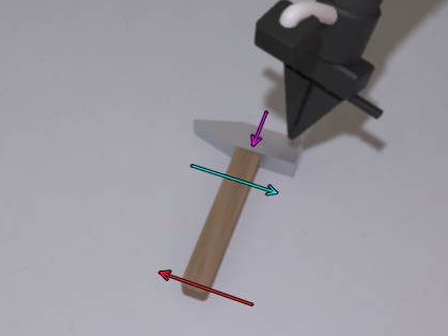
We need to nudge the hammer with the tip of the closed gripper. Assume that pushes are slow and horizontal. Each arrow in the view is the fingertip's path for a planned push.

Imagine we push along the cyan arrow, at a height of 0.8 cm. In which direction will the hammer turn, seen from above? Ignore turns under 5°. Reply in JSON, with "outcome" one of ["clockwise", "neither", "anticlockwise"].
{"outcome": "anticlockwise"}
